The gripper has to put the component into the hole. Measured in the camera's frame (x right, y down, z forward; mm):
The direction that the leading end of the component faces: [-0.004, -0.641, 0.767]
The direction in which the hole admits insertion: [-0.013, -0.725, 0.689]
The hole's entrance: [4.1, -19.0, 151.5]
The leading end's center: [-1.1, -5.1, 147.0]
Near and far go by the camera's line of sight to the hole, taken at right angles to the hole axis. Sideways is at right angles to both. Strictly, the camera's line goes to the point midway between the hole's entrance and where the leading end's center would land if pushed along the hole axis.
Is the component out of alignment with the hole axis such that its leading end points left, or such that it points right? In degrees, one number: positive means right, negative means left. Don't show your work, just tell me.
0

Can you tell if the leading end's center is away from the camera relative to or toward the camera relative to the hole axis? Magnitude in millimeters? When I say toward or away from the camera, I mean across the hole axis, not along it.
6.1 mm away

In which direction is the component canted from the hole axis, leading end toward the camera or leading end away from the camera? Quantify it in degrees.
7 deg away

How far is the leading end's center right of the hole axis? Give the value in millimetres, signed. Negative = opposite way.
-5.5
